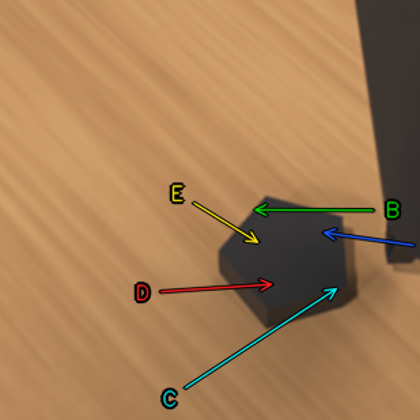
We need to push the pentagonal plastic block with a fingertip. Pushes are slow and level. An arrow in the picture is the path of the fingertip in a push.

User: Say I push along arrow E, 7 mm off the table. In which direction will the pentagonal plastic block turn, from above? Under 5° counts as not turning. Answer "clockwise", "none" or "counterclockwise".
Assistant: none
